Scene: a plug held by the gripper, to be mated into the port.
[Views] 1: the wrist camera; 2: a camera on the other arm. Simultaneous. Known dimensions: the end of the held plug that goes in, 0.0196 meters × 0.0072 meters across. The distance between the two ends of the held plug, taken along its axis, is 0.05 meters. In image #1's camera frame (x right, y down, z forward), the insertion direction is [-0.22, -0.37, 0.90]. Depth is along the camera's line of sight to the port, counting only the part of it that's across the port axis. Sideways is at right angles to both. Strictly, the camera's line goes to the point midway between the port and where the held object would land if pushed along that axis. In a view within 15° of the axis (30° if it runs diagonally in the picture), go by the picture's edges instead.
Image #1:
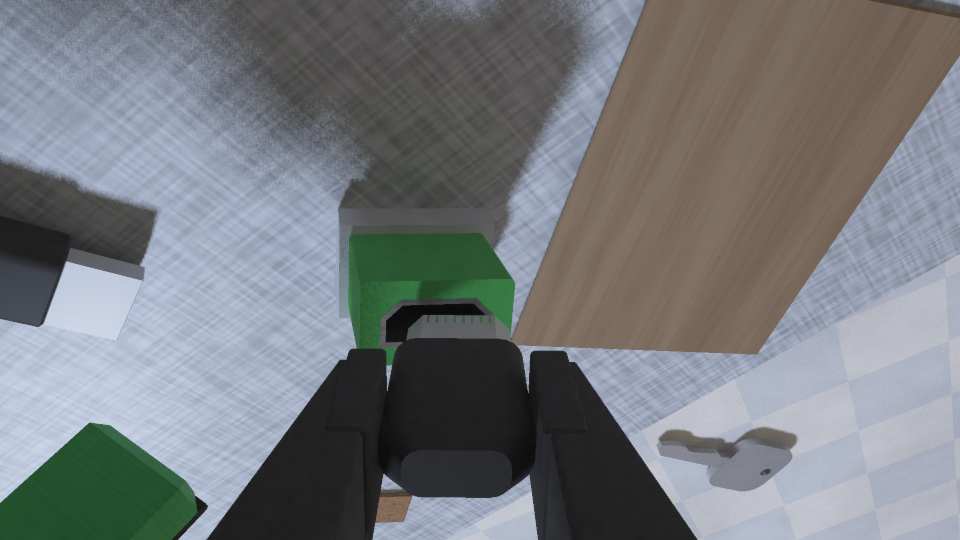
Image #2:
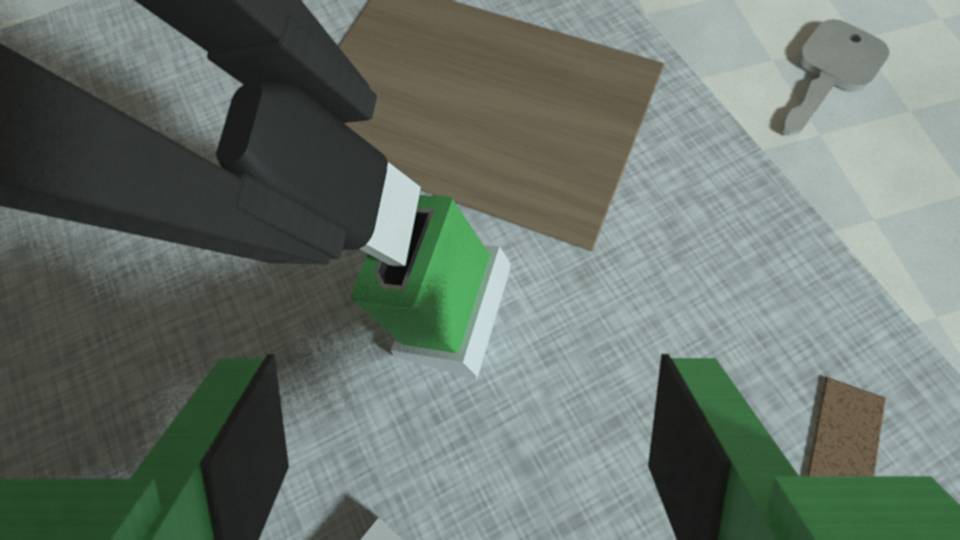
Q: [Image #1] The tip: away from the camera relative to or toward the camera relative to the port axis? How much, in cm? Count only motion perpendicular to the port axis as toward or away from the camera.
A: 0.18 cm away
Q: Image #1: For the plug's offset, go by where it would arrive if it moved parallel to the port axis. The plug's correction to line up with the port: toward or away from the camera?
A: Toward
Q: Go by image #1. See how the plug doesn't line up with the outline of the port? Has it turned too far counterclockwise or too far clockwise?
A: counterclockwise
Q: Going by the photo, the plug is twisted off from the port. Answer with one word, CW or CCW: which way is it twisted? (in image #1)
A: CCW
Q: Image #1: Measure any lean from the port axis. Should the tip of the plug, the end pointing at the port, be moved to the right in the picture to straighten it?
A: No
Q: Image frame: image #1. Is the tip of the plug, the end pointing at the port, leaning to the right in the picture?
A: Yes
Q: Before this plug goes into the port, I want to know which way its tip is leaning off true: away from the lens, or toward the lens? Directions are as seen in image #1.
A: Away from the lens
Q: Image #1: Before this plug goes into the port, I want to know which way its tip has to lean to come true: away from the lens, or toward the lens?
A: Toward the lens
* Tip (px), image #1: (458, 331)
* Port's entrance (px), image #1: (437, 322)
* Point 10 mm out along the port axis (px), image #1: (446, 345)
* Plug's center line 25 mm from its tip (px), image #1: (457, 390)
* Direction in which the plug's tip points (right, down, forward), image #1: [-0.02, -0.32, 0.95]
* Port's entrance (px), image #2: (401, 247)
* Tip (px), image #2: (401, 226)
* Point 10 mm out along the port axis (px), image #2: (382, 224)
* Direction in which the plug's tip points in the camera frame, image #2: [0.45, 0.30, 0.84]
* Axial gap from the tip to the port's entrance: 0.38 cm
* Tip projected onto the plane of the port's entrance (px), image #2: (408, 234)
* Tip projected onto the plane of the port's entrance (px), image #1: (455, 323)
